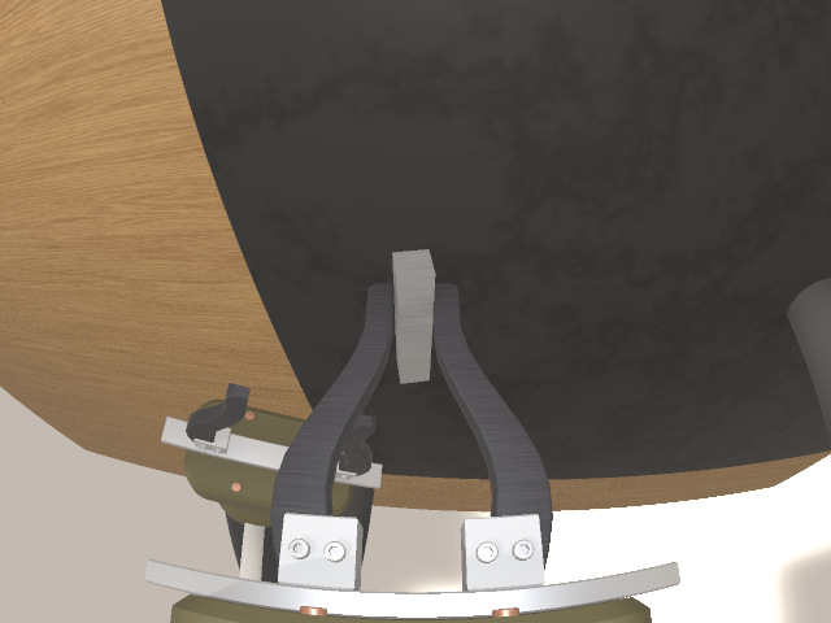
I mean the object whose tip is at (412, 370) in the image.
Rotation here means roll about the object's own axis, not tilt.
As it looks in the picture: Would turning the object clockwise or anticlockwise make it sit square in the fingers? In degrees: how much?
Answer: clockwise, 8 degrees
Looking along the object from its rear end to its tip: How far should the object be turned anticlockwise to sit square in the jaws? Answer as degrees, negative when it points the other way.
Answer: -8
